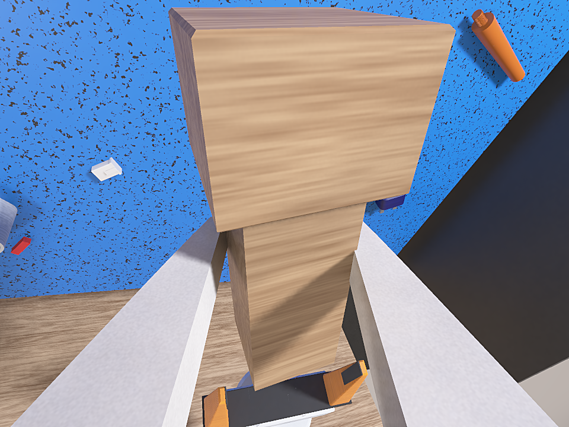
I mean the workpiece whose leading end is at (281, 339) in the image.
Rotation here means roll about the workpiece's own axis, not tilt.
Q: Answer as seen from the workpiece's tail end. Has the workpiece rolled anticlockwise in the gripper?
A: Yes
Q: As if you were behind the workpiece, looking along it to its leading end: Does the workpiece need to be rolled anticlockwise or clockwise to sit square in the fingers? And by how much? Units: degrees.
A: Clockwise, 20.1°
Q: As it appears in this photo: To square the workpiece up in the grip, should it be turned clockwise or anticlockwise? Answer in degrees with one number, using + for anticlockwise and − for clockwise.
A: -20.1
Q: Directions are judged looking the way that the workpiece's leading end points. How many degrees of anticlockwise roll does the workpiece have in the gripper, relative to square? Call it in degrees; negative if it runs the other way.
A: 20.1
